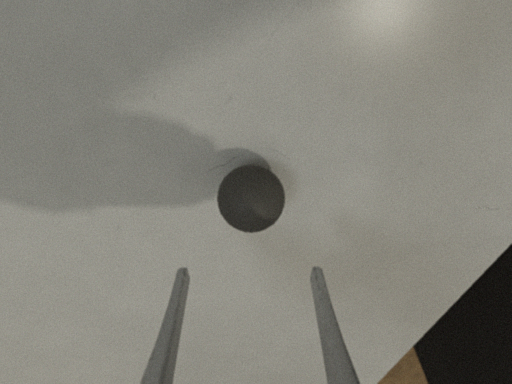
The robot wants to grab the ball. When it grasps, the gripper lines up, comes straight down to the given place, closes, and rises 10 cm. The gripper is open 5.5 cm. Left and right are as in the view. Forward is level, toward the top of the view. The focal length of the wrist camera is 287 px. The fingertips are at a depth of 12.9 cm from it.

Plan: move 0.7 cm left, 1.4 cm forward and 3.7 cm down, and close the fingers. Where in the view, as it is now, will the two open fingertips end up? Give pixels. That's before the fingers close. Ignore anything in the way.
(182, 194) and (289, 194)

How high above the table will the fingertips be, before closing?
1.6 cm

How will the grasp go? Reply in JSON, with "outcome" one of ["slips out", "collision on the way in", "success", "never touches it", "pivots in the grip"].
{"outcome": "success"}
